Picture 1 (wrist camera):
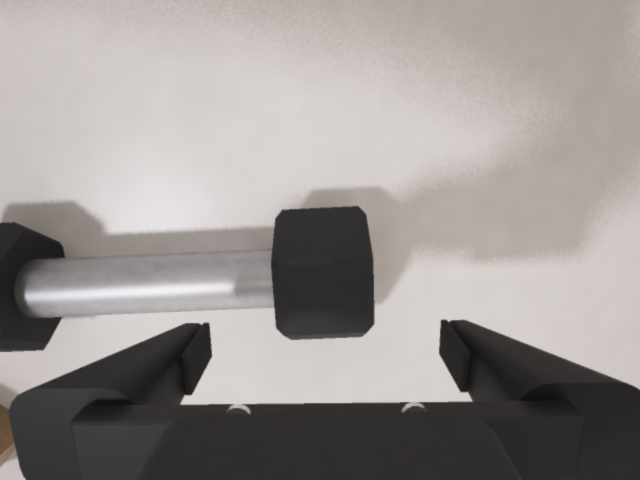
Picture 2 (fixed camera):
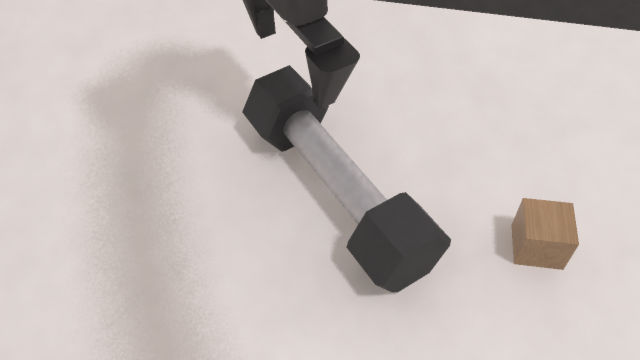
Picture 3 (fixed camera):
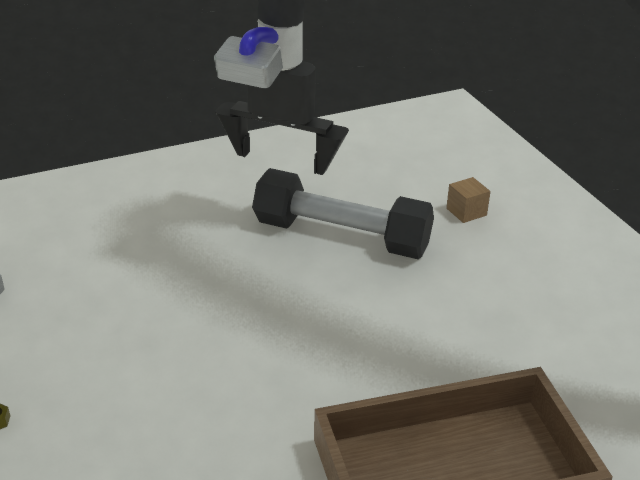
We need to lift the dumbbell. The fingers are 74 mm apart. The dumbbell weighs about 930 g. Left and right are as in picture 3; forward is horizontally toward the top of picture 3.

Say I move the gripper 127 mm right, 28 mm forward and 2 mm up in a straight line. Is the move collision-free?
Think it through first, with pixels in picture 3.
Path of the gripper's tip: [281, 162] to [408, 148]
Height above the table: 60 mm to 62 mm
Nothing is in the way.
Answer: Yes.
